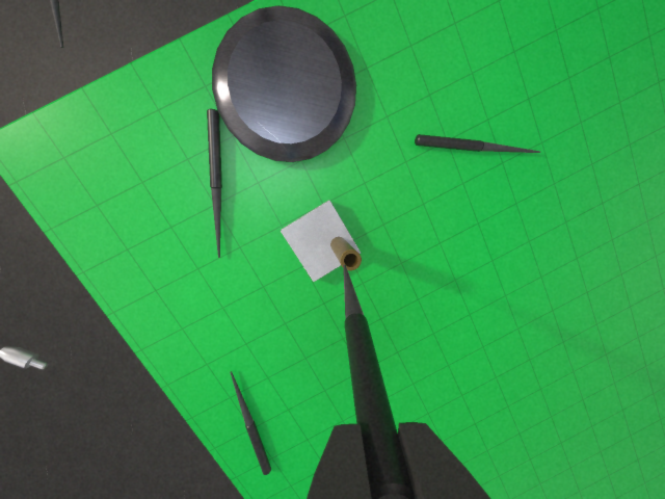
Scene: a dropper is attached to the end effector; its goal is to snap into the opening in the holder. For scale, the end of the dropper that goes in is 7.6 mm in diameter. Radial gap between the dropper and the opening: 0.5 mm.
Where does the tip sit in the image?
x=344, y=266
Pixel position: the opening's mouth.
x=350, y=260
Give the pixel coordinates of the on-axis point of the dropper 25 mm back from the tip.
x=348, y=286
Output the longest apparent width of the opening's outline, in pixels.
14
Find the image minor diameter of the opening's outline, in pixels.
14
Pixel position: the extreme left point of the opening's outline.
x=343, y=260
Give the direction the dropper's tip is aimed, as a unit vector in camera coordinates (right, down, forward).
[-0.03, -0.32, 0.95]
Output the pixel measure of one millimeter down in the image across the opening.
1.6
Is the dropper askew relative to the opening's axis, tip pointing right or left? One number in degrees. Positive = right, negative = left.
4
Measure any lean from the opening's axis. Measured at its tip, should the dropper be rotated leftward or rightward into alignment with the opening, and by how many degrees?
Leftward, 4°
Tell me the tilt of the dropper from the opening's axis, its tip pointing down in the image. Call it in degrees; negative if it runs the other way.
-8
